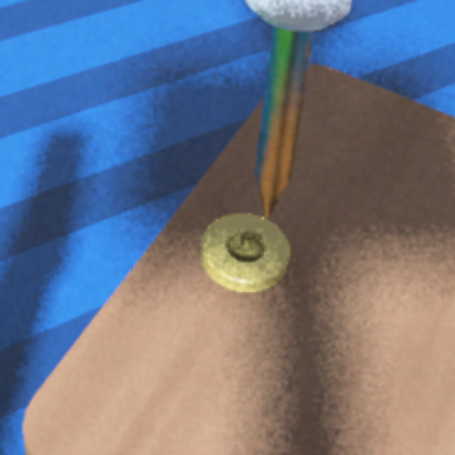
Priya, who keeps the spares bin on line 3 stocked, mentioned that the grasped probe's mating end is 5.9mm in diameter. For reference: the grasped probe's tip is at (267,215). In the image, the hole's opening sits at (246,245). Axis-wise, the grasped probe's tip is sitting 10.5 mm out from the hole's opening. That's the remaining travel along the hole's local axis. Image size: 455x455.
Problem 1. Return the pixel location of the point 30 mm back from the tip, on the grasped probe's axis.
(289,57)
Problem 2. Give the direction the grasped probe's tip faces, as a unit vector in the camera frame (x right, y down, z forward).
[-0.07, 0.82, 0.57]
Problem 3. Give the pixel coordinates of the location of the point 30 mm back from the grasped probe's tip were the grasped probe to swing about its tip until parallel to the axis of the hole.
(295,76)
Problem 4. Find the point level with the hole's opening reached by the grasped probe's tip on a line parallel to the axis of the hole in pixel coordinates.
(259,256)
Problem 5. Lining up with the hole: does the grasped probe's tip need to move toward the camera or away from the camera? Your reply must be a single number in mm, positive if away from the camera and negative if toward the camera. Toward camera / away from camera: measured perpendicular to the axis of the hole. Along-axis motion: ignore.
2
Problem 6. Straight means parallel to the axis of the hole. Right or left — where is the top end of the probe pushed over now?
It is pushed over to the left.
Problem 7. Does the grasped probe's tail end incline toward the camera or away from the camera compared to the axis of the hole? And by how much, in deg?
away, 9°
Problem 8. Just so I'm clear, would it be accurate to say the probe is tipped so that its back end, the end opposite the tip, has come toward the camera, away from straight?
No
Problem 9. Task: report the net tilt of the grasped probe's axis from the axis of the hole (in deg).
9°
